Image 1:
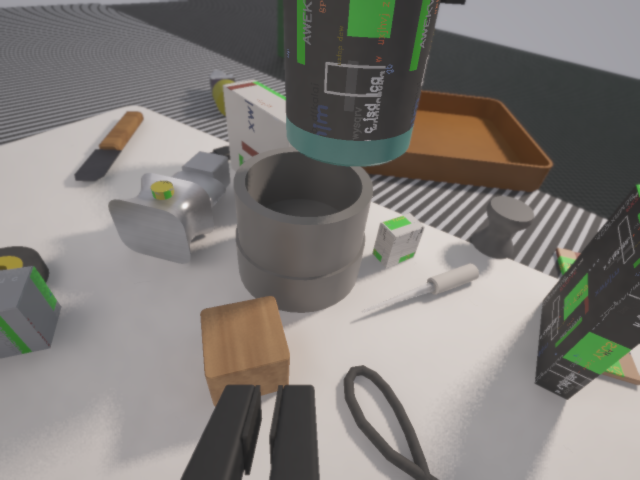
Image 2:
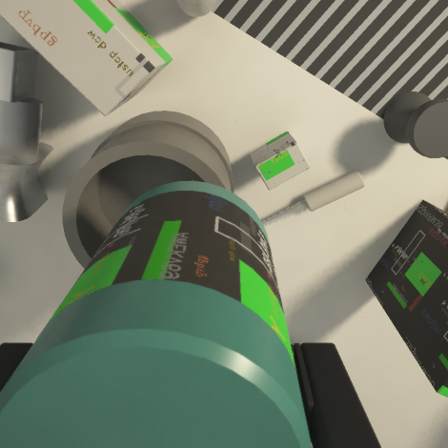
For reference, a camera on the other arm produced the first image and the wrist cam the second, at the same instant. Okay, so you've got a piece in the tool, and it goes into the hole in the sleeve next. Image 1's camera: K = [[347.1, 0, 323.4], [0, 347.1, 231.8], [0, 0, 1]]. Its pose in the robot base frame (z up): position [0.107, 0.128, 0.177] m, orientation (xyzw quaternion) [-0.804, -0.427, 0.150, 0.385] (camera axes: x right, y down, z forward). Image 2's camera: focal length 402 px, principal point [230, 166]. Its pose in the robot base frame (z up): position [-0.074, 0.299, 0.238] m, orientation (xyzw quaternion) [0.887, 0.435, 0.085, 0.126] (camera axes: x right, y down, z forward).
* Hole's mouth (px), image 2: [149, 224]
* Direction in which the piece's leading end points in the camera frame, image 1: [-0.05, 0.77, 0.63]
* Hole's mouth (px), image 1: [304, 180]
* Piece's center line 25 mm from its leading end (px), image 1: [352, 88]
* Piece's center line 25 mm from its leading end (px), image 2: [184, 289]

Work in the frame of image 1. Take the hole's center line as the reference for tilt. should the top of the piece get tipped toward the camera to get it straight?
yes

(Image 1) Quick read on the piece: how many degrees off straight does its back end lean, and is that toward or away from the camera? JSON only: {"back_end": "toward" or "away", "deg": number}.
{"back_end": "away", "deg": 2}
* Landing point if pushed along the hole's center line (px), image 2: [194, 224]

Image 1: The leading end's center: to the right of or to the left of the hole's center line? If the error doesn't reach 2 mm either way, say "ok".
Right

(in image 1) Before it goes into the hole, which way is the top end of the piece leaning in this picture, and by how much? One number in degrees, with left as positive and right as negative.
2°

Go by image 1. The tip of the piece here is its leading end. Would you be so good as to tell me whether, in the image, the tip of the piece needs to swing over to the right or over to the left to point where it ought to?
It needs to swing 2° over to the left.
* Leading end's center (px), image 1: [347, 139]
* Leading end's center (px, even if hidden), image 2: [191, 254]
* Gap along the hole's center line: 27.5 mm
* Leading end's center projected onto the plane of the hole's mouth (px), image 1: [341, 183]
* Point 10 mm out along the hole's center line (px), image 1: [305, 164]
